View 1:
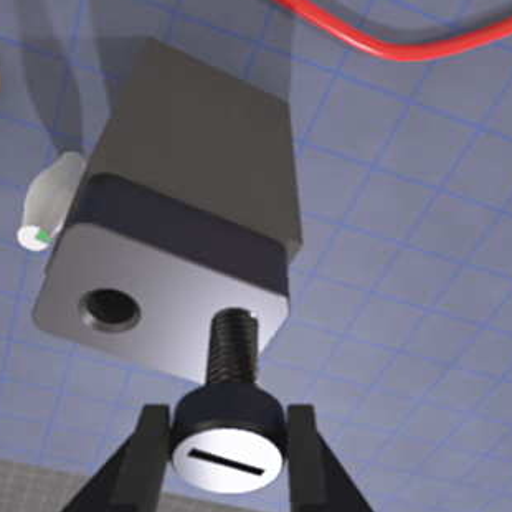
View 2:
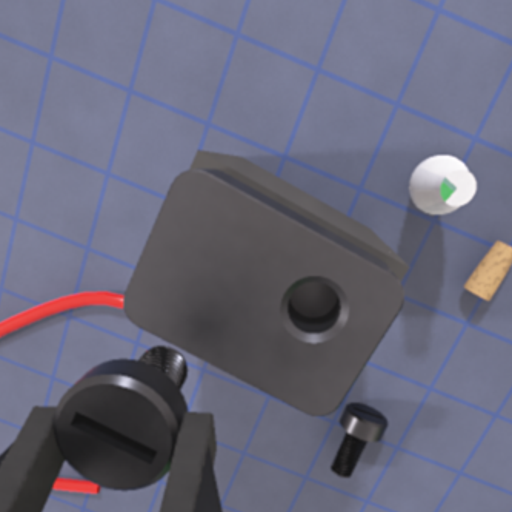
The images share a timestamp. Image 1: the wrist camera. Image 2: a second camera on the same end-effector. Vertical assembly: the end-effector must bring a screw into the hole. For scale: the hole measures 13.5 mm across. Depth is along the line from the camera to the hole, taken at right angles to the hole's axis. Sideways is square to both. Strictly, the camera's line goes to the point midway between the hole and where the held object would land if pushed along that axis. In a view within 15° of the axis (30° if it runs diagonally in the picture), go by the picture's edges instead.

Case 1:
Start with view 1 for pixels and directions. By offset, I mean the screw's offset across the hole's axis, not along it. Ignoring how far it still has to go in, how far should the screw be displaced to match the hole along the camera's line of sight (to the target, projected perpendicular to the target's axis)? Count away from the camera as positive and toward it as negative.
+18.4 mm
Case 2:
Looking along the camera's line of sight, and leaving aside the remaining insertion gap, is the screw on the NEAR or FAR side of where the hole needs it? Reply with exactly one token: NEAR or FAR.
NEAR
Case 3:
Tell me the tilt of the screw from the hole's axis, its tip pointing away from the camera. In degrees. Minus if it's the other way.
0
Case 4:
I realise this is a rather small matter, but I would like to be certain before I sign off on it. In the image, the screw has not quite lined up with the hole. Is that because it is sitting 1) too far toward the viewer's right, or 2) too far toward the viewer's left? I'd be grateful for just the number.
1
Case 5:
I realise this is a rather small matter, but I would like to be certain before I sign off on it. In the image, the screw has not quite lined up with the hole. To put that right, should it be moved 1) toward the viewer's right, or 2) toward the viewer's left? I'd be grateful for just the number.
2
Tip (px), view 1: (235, 323)
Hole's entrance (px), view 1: (109, 311)
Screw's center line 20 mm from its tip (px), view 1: (231, 392)
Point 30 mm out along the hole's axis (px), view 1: (81, 404)
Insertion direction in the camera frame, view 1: [-0.01, -0.55, 0.83]
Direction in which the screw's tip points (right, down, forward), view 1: [0.00, -0.56, 0.83]
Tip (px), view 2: (164, 368)
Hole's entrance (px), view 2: (314, 310)
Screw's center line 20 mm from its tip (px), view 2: (139, 402)
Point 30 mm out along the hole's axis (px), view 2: (315, 346)
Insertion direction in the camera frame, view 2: [0.09, -0.35, 0.93]
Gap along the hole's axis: 15.5 mm
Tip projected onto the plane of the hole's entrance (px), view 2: (178, 348)
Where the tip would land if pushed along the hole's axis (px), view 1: (237, 280)
